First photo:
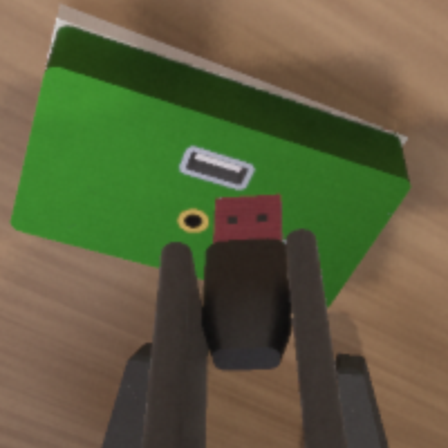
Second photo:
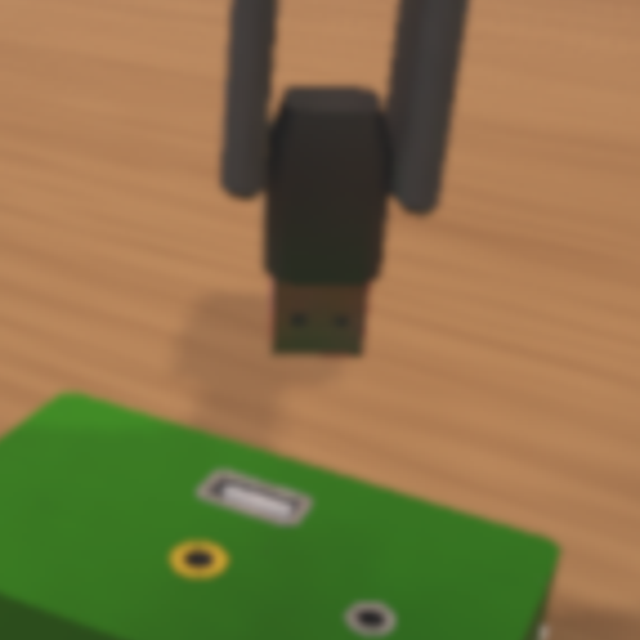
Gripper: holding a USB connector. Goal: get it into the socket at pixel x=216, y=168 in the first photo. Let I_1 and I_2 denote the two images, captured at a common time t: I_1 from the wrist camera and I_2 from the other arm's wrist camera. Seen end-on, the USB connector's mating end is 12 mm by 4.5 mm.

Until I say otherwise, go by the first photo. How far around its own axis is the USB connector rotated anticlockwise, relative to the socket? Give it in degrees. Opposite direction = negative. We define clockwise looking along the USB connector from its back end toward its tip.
27

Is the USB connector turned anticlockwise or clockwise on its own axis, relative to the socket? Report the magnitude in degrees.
27° anticlockwise

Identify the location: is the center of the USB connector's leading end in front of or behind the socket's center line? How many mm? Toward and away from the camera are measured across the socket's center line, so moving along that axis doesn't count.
7.3 mm in front

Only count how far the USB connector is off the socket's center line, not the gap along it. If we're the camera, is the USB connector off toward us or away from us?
toward us

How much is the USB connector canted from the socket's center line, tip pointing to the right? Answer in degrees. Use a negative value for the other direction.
1

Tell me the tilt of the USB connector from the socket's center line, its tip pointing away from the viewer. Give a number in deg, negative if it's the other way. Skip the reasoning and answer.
-8
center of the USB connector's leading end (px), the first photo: (249, 203)
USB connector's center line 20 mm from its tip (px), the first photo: (247, 292)
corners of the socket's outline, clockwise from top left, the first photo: (192, 150), (249, 168), (240, 185), (184, 168)
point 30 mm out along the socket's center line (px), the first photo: (213, 272)
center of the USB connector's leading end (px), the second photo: (316, 347)
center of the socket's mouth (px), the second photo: (254, 497)
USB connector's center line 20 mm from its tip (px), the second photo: (325, 207)
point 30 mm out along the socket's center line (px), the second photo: (266, 290)
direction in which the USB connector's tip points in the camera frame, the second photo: [-0.06, 0.74, 0.67]
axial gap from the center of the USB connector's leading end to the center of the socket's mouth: 19.4 mm
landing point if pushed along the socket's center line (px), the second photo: (305, 472)
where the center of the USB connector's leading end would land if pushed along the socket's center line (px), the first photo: (248, 139)

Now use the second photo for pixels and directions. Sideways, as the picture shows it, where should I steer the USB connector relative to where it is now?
Further left

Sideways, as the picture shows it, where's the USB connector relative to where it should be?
Too far right

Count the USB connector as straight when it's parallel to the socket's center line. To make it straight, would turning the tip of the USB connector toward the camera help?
Yes

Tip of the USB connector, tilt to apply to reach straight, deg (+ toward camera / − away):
8°

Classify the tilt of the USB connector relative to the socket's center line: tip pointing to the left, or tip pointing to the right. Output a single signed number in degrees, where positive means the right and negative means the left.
1

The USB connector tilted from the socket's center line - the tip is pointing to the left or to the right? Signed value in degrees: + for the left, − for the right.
-1

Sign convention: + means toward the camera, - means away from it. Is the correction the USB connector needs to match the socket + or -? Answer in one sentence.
The correction is +.

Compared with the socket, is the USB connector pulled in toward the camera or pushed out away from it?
Pushed out
